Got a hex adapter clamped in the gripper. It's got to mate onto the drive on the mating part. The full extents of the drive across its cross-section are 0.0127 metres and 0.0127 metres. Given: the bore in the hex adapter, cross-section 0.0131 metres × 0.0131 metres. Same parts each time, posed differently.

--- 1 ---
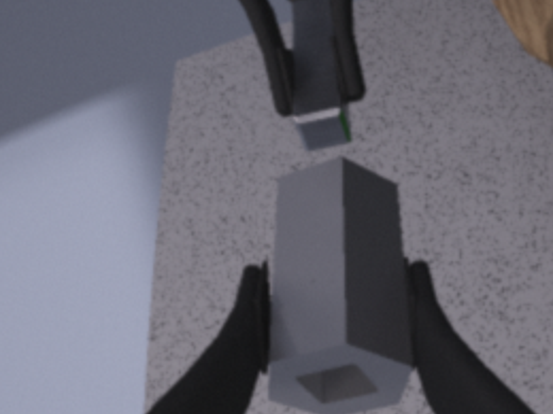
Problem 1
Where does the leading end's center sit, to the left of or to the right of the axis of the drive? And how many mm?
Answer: Right, 2 mm
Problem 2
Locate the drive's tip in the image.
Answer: (323, 133)
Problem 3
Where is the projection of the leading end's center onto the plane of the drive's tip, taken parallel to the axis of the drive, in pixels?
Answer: (330, 140)
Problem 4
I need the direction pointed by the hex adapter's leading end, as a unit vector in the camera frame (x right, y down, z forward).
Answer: [-0.03, -0.82, 0.57]

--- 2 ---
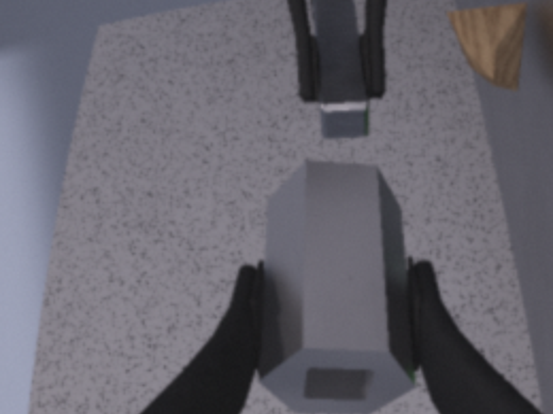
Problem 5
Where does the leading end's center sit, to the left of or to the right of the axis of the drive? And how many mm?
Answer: Left, 4 mm
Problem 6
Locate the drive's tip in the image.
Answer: (345, 124)
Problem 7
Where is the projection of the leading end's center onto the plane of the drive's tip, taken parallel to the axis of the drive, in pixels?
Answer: (328, 122)
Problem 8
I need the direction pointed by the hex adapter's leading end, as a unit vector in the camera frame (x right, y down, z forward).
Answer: [-0.03, -0.82, 0.57]

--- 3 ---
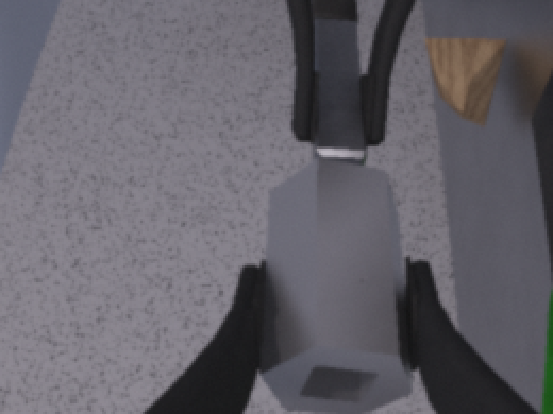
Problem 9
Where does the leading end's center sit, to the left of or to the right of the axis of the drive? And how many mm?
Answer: Left, 1 mm
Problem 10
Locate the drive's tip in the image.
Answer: (338, 170)
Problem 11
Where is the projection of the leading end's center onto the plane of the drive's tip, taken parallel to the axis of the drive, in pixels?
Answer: (334, 164)
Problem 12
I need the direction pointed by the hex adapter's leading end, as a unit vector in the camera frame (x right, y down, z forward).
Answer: [-0.03, -0.82, 0.57]

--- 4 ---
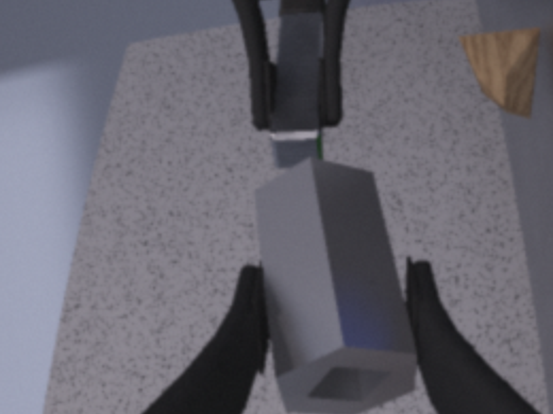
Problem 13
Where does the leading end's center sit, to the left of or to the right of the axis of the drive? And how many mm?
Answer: Right, 5 mm
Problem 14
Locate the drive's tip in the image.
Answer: (297, 153)
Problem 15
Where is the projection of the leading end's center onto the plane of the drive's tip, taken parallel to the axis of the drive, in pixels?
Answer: (316, 150)
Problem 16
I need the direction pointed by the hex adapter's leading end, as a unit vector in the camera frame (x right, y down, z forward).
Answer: [-0.17, -0.82, 0.55]
